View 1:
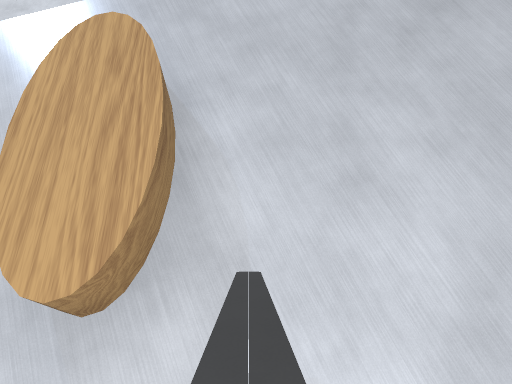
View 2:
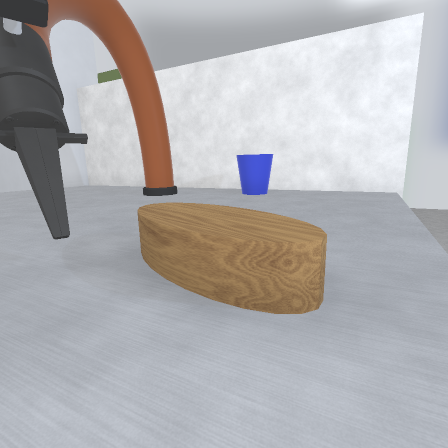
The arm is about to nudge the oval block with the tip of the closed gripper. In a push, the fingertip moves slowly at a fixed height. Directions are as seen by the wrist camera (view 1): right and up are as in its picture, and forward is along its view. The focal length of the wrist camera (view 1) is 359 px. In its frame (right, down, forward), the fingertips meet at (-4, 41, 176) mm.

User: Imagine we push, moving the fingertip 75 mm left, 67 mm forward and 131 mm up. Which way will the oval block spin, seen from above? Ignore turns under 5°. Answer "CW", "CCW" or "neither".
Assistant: CCW
